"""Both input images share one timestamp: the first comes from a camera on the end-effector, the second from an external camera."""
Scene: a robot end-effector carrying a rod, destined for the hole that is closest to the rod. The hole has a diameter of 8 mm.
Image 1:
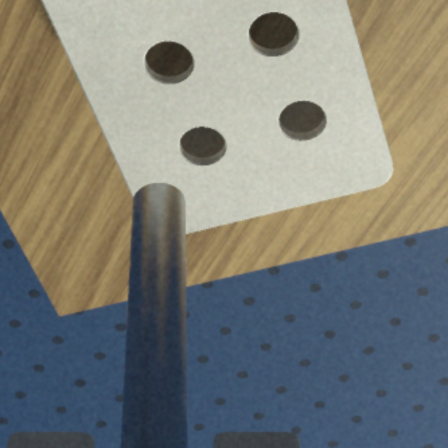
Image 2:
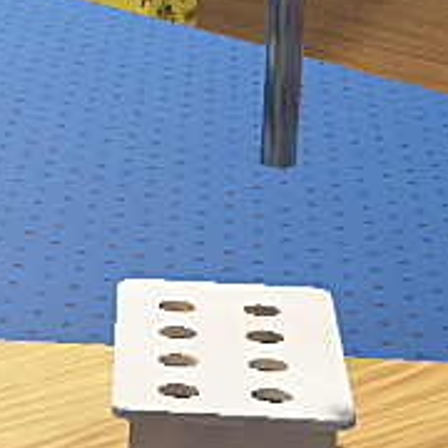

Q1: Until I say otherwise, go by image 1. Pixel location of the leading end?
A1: [159, 202]
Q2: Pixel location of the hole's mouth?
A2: [168, 62]
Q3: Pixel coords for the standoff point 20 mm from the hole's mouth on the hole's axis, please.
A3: [163, 133]
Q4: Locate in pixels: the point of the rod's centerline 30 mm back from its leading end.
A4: [155, 378]
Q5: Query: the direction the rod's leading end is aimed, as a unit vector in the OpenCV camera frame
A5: [-0.03, -0.60, 0.80]
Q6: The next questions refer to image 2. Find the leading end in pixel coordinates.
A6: [278, 164]
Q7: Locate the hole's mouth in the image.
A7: [265, 336]
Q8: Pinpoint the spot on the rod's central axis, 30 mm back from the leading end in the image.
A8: [287, 10]
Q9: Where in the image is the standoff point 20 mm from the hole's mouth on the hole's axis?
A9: [272, 242]
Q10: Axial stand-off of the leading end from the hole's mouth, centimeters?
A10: 3.61 cm
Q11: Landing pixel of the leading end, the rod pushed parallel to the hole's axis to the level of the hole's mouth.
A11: [265, 336]
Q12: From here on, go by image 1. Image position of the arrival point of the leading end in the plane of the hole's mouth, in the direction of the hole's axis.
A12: [168, 62]
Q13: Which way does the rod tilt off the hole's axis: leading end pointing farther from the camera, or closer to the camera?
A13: Closer
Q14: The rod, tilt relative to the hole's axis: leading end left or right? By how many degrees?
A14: Left, 2 degrees
